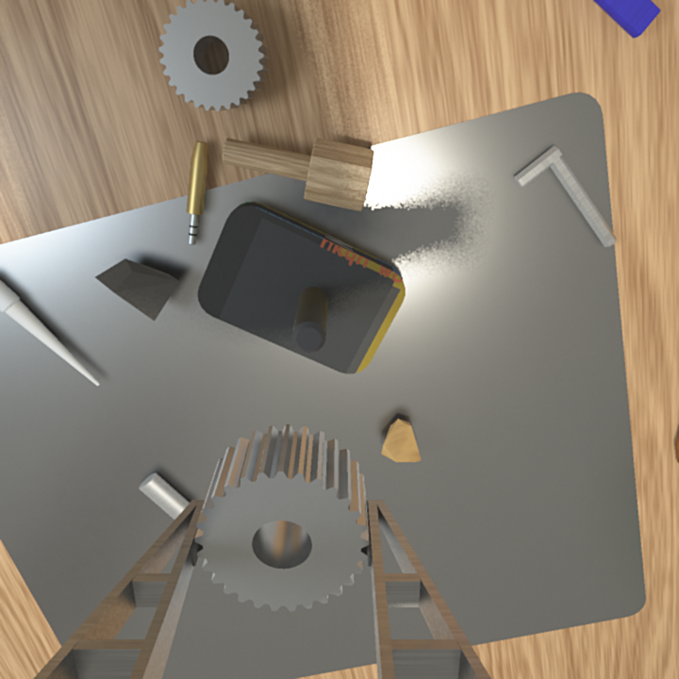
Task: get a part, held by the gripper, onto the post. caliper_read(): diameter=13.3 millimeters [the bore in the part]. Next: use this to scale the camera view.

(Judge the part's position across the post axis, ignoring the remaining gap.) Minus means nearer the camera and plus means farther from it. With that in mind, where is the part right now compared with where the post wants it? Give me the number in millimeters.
+9.6 mm
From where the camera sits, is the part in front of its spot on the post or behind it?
behind
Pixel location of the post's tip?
[308, 339]
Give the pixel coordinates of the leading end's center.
[288, 491]
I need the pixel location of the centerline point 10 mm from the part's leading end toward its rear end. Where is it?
[285, 517]
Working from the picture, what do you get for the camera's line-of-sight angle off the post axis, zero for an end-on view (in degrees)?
22
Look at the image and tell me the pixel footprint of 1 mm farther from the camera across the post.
2.5
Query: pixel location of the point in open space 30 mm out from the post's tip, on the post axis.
[304, 373]
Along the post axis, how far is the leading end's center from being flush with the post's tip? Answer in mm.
79.3 mm
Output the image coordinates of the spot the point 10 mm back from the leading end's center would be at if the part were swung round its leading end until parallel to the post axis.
[285, 517]
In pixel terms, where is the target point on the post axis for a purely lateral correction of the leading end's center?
[293, 459]
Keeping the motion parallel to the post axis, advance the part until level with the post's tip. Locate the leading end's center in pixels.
[305, 362]
